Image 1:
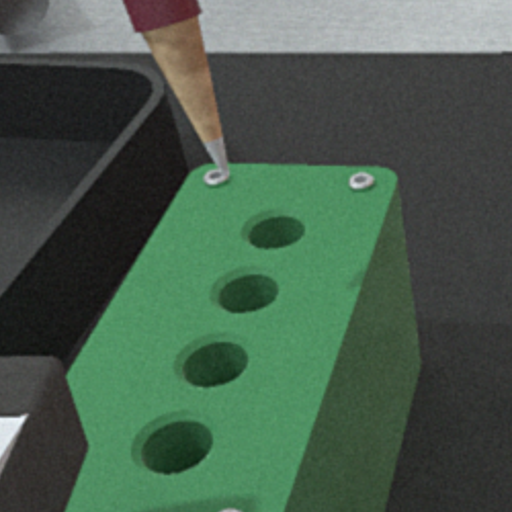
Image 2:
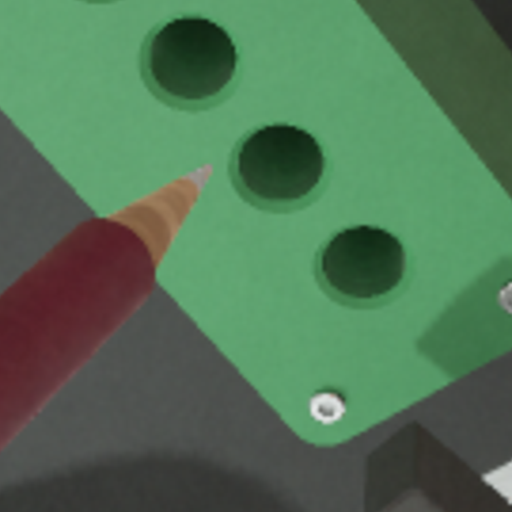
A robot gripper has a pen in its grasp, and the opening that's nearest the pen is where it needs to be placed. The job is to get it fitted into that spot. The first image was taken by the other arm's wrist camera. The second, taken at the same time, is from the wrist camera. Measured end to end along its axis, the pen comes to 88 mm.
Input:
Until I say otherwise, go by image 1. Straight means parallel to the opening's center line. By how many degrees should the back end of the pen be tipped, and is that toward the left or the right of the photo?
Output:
6°, toward the right.

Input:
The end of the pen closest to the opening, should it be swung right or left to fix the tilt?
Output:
It should be swung left.

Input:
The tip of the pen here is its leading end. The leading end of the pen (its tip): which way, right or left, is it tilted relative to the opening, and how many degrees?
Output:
Right, 6°

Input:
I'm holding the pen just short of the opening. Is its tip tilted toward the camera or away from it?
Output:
Toward the camera.

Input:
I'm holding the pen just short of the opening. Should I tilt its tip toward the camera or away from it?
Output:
Away from the camera.

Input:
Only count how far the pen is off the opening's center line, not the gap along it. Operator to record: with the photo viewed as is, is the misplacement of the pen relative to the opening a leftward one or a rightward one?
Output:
Rightward

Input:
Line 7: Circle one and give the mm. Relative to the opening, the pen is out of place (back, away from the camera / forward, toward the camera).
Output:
Forward, toward the camera, 3.7 mm
